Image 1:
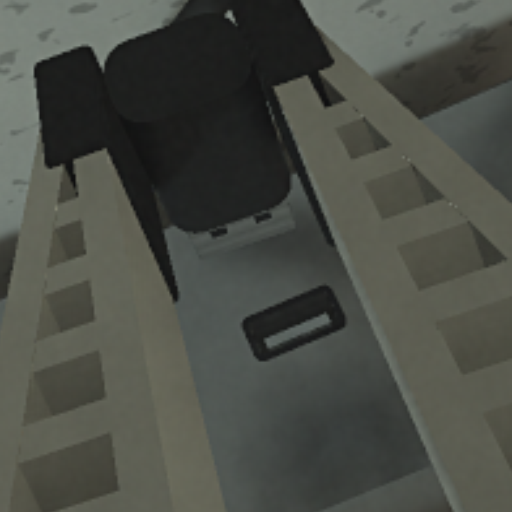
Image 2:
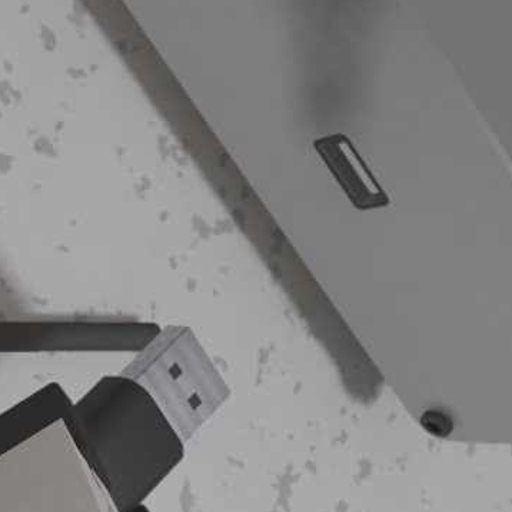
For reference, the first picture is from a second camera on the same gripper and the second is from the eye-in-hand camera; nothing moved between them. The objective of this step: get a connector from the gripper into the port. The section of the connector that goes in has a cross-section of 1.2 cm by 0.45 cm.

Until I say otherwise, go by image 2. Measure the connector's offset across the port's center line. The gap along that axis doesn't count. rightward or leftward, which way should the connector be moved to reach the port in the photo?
leftward

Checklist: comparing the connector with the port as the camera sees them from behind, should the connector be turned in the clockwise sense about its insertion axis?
No

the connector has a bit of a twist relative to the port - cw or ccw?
cw

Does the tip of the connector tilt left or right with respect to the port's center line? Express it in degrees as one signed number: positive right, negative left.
3

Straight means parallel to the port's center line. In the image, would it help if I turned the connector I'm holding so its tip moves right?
No
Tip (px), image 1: x=242, y=227
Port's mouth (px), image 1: x=293, y=323
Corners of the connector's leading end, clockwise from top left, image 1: x=188, y=226, x=284, y=193, x=298, y=228, x=200, y=261
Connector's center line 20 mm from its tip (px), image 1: x=211, y=151
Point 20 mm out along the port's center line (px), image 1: x=273, y=280
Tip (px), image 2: x=199, y=358
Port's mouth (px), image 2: x=351, y=172
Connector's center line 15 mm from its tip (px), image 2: x=130, y=429
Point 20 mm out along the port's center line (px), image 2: x=282, y=252
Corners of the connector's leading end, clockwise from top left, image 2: x=167, y=324, x=189, y=325, x=232, y=393, x=209, y=390
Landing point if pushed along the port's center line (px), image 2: x=356, y=174
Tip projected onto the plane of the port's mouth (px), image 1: x=292, y=329

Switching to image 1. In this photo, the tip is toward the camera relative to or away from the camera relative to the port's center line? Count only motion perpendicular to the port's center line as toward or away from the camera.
Toward

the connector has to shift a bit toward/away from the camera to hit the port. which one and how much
away, 0.7 mm
